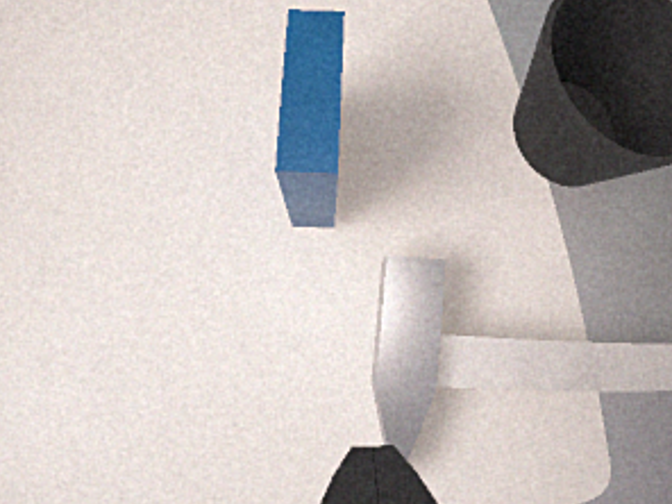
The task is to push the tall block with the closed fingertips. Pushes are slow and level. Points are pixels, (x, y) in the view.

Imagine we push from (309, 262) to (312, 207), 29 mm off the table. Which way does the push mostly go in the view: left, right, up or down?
up

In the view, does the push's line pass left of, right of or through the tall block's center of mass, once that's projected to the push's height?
Through it

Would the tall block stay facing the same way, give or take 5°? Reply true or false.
true
